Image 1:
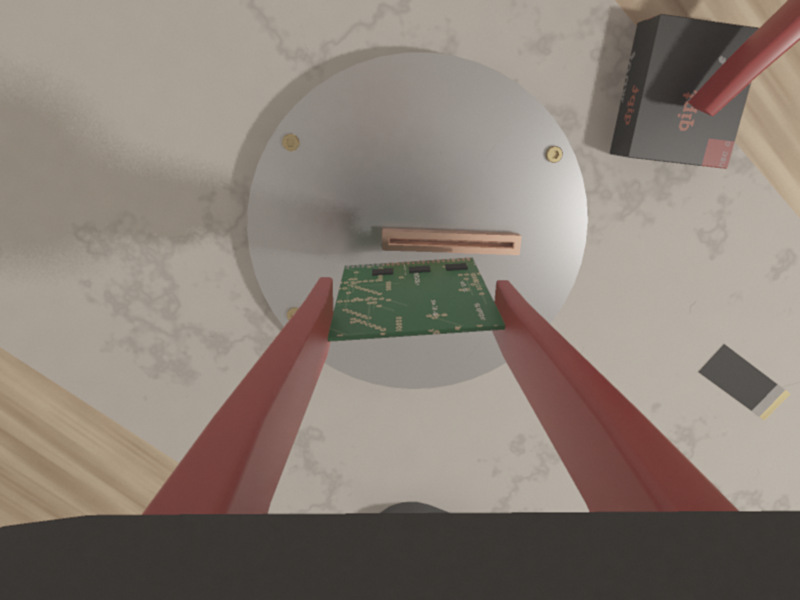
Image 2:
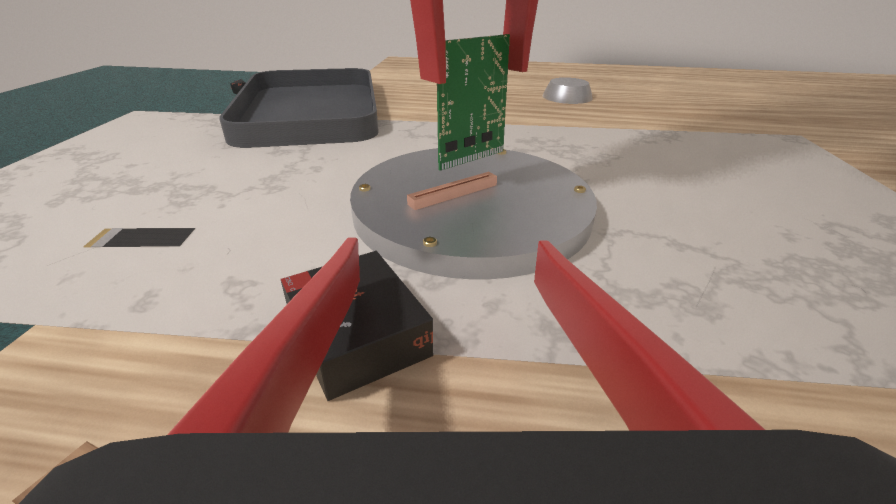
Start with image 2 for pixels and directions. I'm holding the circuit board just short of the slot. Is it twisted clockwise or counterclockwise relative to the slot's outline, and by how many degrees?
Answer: Counterclockwise, 6.0 degrees.

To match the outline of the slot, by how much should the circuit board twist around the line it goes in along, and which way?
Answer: Clockwise, 6.0°.

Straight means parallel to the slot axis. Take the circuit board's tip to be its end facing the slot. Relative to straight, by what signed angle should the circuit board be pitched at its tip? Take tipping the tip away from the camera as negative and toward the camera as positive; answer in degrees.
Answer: -2.8°

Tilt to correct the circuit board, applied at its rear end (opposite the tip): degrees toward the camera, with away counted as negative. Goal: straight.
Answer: 2.8°

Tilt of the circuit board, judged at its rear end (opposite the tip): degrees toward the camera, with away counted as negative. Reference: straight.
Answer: -2.8°

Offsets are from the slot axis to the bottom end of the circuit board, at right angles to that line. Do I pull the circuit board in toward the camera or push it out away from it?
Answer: Pull it in toward the camera, 16.3 mm.

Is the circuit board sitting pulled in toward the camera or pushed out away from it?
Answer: Pushed out away from the camera, 16.3 mm.

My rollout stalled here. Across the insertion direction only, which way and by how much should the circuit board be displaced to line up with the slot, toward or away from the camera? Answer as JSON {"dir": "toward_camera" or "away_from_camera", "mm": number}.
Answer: {"dir": "toward_camera", "mm": 16.3}

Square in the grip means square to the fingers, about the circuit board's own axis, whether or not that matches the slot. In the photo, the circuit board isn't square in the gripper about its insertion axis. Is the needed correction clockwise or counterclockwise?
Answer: Clockwise

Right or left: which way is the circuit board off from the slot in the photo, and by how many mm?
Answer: Right, 10.5 mm
